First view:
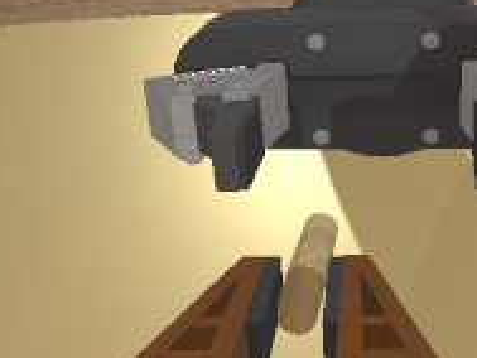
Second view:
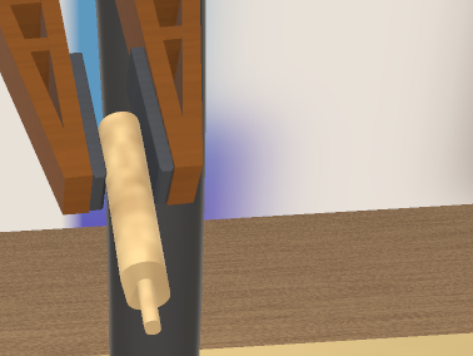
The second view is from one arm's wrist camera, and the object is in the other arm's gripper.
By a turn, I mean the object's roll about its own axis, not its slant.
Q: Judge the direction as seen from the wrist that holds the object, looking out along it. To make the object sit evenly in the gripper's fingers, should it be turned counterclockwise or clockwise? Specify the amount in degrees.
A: Counterclockwise, 15°
